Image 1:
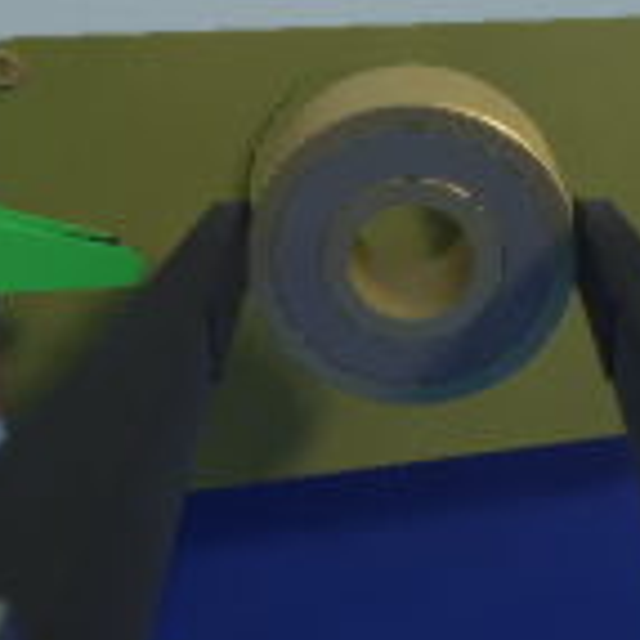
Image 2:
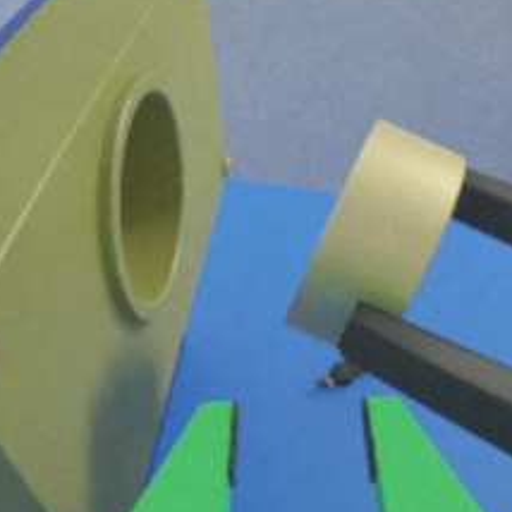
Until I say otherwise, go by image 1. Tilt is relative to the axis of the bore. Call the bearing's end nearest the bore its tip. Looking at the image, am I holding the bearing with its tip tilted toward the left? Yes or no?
No

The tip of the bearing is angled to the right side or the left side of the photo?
It is angled to the right side.

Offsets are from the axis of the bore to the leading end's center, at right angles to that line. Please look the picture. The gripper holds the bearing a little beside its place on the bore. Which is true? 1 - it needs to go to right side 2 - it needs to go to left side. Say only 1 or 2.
1

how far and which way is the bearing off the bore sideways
6.5 mm left

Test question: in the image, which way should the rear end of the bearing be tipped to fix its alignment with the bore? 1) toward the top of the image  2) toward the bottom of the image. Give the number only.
1
